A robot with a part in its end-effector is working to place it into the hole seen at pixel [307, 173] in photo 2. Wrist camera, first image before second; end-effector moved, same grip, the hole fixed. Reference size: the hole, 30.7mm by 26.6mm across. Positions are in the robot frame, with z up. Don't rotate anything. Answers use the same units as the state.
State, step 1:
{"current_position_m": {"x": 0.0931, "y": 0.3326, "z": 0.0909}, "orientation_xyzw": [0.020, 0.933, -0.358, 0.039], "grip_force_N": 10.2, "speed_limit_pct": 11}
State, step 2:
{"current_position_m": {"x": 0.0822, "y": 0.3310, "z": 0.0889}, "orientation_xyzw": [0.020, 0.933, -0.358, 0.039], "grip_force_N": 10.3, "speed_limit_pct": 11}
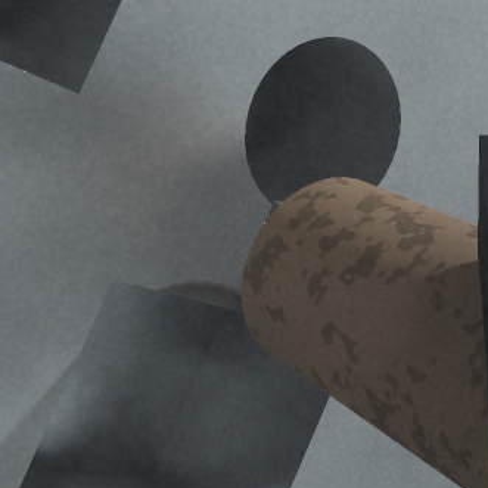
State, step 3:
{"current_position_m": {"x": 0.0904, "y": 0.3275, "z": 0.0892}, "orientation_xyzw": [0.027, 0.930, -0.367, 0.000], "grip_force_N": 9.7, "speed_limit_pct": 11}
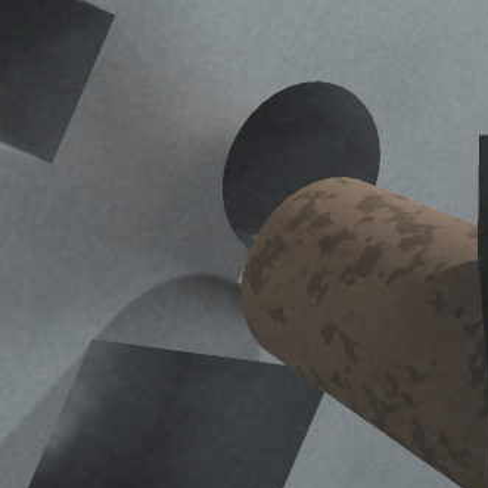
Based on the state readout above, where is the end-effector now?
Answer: {"x": 0.0904, "y": 0.3275, "z": 0.0892}
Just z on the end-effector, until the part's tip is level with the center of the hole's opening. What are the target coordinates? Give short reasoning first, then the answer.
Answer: Now at {"x": 0.0904, "y": 0.3275, "z": 0.0892}
Move by {"x": 0.0000, "y": 0.0000, "z": -0.0113}
x: 0.0904 + 0.0000 = 0.0904
y: 0.3275 + 0.0000 = 0.3275
z: 0.0892 - 0.0113 = 0.0779
Final answer: {"x": 0.0904, "y": 0.3275, "z": 0.0779}
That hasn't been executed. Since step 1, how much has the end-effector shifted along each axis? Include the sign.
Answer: {"x": -0.0027, "y": -0.0051, "z": -0.0017}
